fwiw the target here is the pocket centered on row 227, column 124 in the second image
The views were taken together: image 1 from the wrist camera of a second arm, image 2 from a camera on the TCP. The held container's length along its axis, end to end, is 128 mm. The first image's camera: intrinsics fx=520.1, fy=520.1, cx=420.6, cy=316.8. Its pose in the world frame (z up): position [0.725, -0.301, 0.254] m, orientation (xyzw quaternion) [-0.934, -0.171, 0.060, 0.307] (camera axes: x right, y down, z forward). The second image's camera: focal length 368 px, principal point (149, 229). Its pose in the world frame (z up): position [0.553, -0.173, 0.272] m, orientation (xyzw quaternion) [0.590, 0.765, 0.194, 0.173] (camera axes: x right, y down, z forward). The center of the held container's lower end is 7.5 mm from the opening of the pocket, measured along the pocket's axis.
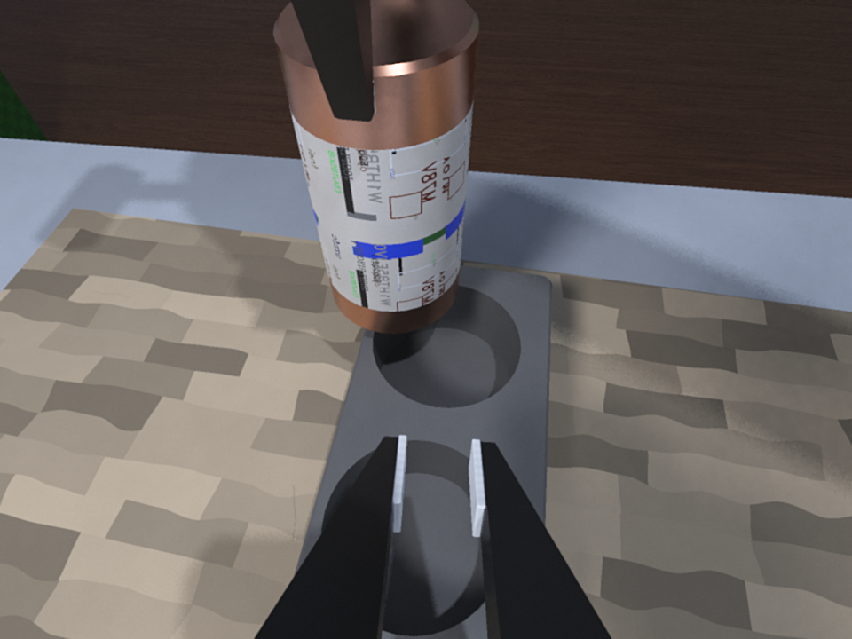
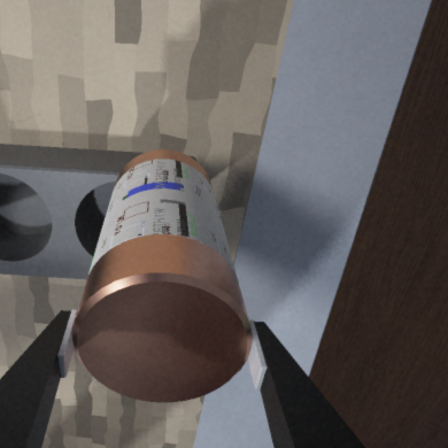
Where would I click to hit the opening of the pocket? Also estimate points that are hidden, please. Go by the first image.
(446, 340)
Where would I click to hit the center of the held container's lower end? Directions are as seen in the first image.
(395, 284)
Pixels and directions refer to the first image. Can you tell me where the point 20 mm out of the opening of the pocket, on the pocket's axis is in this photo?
(447, 316)
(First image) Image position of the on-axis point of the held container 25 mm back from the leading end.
(392, 249)
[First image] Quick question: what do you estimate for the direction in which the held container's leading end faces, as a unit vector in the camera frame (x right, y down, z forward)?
[0.01, 0.59, 0.80]
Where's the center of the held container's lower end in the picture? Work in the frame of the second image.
(162, 196)
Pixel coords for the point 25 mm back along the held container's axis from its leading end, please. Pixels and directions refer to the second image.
(162, 213)
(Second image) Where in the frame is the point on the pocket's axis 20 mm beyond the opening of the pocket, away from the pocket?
(122, 242)
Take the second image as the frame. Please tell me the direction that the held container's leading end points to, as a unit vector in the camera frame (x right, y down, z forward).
[0.04, -0.50, 0.87]
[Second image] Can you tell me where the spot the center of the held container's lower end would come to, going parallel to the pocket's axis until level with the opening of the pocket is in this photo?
(162, 191)
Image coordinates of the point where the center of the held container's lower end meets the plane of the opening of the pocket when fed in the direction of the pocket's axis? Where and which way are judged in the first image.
(396, 293)
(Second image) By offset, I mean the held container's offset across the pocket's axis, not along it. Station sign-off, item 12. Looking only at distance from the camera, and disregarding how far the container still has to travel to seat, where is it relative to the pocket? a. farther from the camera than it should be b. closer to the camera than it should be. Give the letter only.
b
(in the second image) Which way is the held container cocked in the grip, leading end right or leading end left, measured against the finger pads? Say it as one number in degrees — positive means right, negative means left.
0
